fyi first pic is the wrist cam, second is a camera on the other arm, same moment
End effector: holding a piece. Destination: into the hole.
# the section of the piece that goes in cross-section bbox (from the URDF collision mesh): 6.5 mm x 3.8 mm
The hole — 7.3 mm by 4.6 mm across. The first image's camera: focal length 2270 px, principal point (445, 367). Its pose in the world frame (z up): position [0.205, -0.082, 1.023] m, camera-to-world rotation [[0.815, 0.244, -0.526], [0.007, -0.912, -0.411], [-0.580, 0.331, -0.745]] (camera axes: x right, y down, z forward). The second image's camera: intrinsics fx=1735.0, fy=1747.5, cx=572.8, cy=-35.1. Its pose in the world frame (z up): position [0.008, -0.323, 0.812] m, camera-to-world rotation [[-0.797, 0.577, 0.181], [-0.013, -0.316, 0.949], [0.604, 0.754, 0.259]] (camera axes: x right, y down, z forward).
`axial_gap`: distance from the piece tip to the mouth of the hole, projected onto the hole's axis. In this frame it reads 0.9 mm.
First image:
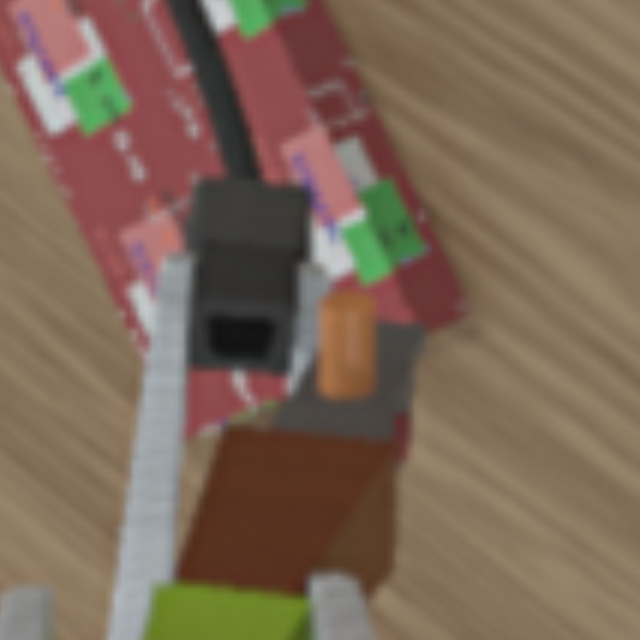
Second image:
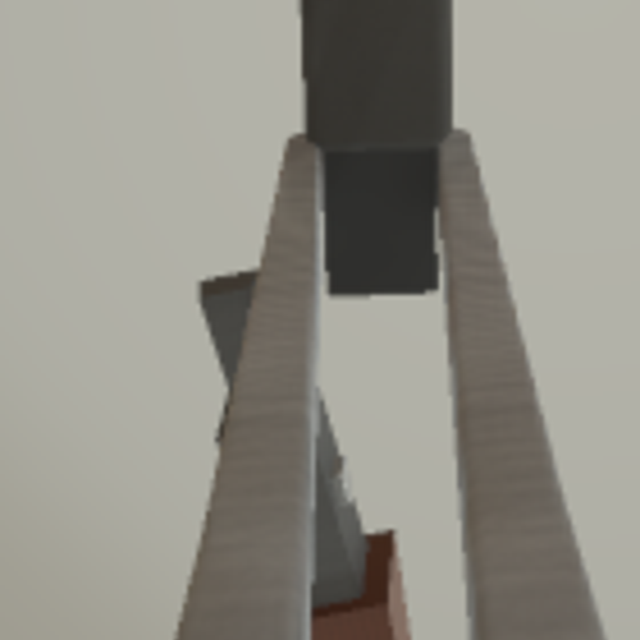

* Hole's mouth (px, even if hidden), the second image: (382, 277)
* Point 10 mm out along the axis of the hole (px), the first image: (237, 380)
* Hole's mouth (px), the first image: (240, 337)
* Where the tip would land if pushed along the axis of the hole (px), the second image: (226, 275)
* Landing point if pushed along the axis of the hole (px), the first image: (395, 335)
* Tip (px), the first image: (396, 338)
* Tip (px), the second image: (226, 283)
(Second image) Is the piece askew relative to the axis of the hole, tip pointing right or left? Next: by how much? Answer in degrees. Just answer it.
Left, 13.2 deg
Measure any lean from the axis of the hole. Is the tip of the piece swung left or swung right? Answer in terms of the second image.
It's swung left.
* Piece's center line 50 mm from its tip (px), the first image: (267, 574)
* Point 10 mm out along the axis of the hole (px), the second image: (384, 367)
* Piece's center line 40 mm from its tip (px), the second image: (332, 610)
